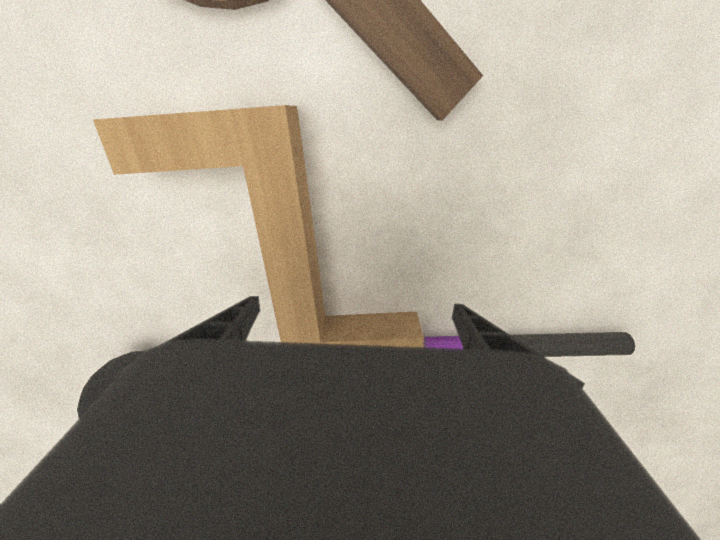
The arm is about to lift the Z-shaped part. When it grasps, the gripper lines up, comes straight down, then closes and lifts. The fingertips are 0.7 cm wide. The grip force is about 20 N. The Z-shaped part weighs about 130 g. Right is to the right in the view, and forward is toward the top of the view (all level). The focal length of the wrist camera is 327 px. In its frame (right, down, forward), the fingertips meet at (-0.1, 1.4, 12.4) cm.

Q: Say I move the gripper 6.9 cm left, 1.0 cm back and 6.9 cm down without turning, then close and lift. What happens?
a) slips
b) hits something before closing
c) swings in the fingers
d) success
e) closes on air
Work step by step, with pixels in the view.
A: Open fingertips: (177, 253) and (302, 258)
Their height above the table: 1.9 cm
Way in: a finger hits the Z-shaped part at (300, 260).
Answer: b

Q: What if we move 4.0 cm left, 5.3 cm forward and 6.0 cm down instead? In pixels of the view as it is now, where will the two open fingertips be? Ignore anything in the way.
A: (196, 139) and (351, 146)

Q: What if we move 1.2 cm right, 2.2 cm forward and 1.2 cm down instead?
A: (293, 236) and (484, 244)

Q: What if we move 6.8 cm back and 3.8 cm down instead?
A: (294, 369) and (421, 374)

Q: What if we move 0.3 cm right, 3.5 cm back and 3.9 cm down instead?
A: (294, 320) and (431, 325)
